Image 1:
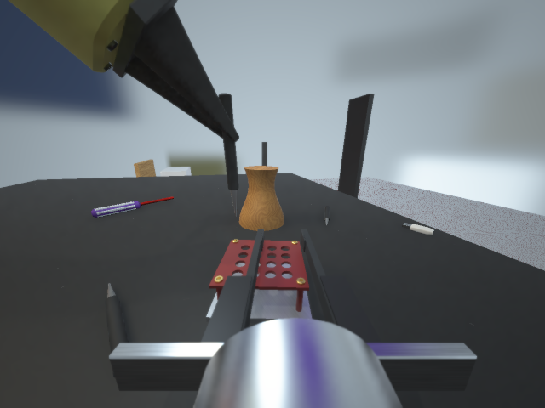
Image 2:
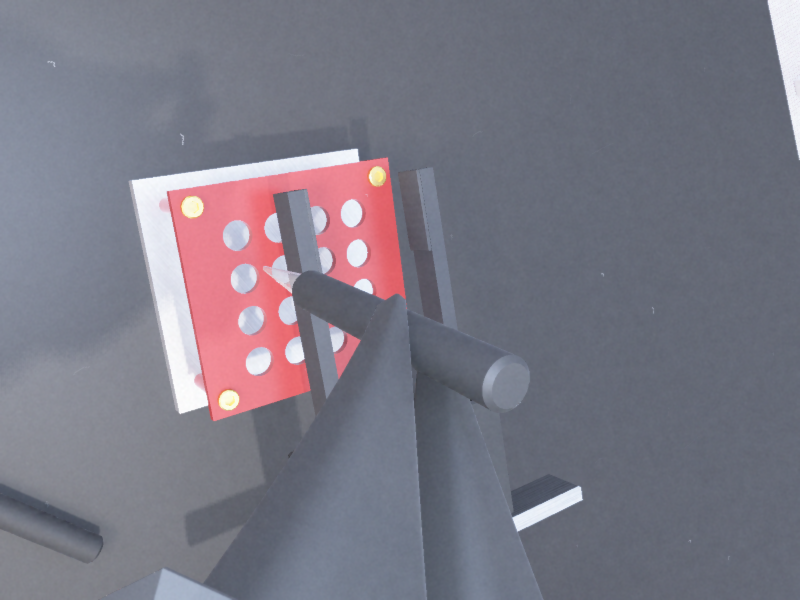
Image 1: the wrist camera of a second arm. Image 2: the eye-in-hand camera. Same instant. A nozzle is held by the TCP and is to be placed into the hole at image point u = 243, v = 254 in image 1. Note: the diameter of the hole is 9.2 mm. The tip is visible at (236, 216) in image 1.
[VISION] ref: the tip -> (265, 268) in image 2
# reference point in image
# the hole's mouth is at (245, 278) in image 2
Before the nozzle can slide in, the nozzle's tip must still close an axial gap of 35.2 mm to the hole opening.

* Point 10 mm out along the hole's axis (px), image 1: (242, 245)
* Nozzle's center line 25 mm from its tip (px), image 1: (233, 190)
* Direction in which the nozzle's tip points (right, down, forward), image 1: [0.00, 0.92, 0.40]
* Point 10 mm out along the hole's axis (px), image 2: (257, 282)
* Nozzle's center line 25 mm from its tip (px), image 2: (306, 288)
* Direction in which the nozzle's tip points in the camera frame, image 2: [-0.53, -0.22, 0.82]
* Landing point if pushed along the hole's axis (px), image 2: (220, 257)
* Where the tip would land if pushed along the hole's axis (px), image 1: (237, 250)

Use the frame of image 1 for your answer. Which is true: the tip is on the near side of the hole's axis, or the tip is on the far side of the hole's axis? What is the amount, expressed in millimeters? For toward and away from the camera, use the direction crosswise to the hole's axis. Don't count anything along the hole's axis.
9.1 mm to the far side

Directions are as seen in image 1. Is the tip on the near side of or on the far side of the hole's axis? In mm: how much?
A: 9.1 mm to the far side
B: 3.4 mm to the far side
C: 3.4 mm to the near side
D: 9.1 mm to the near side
A

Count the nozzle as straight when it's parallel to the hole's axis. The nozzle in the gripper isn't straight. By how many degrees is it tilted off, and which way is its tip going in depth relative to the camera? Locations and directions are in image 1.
4.8°, tip away from the camera

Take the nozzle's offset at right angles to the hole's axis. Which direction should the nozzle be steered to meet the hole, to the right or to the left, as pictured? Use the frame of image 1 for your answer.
It should be steered to the right.

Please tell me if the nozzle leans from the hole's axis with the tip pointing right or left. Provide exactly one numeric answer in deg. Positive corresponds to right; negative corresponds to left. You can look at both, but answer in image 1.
1.9

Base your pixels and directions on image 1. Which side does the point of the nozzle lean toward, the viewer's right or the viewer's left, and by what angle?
The viewer's right, 1.9°

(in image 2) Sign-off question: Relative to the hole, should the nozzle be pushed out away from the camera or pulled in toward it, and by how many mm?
Out away from the camera, 9.3 mm
